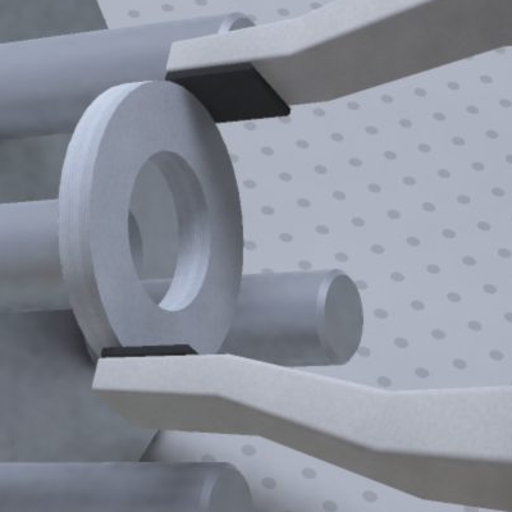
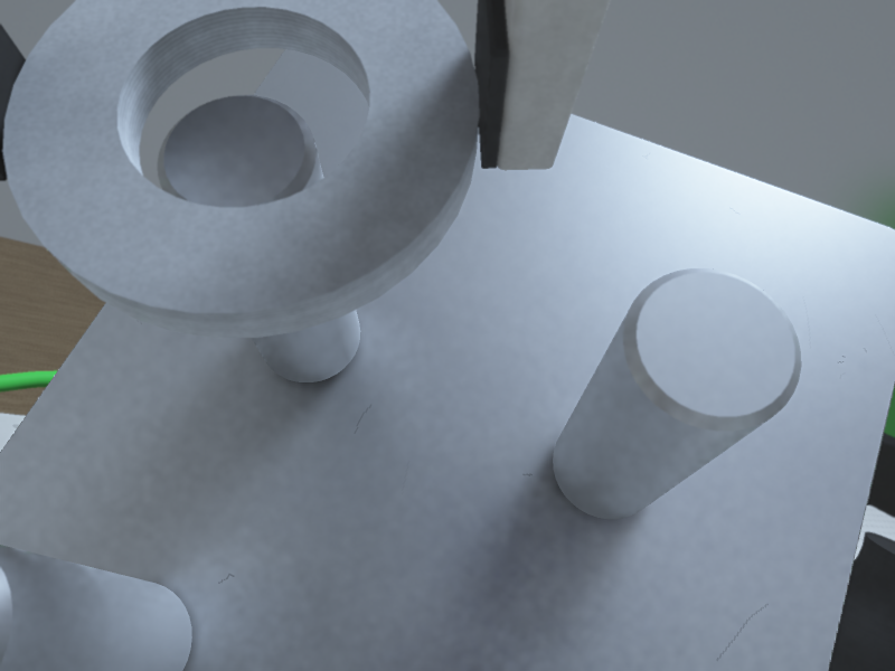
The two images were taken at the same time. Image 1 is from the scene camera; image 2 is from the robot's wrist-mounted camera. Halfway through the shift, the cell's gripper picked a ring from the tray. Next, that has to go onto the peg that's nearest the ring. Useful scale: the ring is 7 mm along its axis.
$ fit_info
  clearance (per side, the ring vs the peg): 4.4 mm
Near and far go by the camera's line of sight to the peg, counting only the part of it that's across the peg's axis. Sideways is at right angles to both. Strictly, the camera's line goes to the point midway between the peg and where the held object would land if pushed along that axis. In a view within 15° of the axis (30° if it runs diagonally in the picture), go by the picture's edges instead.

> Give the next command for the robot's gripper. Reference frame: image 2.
Move the ring 3.4 mm left. Then push it straight on.
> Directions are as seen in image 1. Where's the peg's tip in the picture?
(117, 250)
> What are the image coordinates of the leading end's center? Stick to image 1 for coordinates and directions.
(138, 233)
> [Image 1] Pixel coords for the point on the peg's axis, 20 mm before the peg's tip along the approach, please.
(210, 244)
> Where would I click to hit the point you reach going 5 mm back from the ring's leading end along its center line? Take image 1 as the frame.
(161, 231)
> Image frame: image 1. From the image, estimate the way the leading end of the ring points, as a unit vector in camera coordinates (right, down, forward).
[-0.79, 0.03, 0.61]
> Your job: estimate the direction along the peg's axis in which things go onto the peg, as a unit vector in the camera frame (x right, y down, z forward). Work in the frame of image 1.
[-0.79, 0.03, 0.62]
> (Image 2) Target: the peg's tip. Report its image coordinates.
(234, 151)
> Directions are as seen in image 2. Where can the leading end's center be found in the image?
(257, 137)
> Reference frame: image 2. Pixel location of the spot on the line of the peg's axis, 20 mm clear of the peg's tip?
(186, 32)
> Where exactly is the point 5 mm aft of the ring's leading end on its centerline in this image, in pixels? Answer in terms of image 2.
(248, 111)
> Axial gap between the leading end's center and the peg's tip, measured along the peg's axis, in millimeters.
3.4 mm
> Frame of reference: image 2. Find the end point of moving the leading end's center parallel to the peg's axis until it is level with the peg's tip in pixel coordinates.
(263, 154)
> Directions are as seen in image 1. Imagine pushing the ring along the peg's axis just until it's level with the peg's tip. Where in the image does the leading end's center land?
(123, 234)
